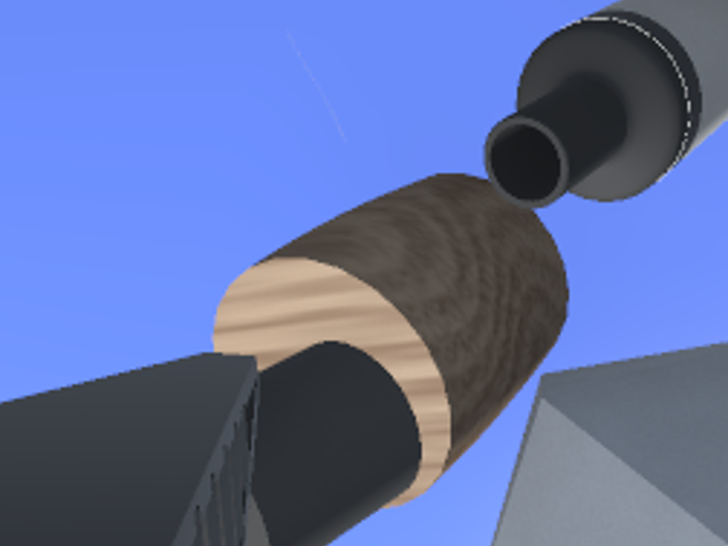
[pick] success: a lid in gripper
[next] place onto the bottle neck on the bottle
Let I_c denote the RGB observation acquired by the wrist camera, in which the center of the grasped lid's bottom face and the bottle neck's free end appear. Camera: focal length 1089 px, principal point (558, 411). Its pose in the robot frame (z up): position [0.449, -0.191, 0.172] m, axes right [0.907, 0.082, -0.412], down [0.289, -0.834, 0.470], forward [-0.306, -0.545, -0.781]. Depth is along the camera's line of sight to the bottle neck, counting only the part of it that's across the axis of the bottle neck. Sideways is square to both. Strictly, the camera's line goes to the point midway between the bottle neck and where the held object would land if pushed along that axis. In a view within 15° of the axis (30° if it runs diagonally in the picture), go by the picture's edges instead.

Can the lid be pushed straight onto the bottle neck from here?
No. Tilt the lid's back end 8 degrees toward the bottom of the picture and 6 degrees toward the viewer, pivoting on its leading end. Move the lid 10 mm toward the top of the picture and 10 mm toward the viewer. Then slide it straight on.
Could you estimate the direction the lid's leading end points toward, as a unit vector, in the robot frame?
[0.16, -0.02, -0.99]
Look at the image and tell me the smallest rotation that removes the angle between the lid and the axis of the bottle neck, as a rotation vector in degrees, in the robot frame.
[1, 9, 0]
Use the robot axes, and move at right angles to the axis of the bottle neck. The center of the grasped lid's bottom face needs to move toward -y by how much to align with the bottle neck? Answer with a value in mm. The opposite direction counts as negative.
-15
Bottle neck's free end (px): (525, 163)
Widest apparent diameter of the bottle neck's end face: 98 px
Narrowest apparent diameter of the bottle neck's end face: 81 px
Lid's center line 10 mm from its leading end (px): (279, 465)
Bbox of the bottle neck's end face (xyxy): [482, 115, 568, 209]
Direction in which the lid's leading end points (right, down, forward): [0.55, -0.40, 0.73]
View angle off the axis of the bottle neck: 32 degrees
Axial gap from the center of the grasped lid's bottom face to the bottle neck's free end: 36 mm
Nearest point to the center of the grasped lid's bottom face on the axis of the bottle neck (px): (347, 282)
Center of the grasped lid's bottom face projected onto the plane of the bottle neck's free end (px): (522, 279)
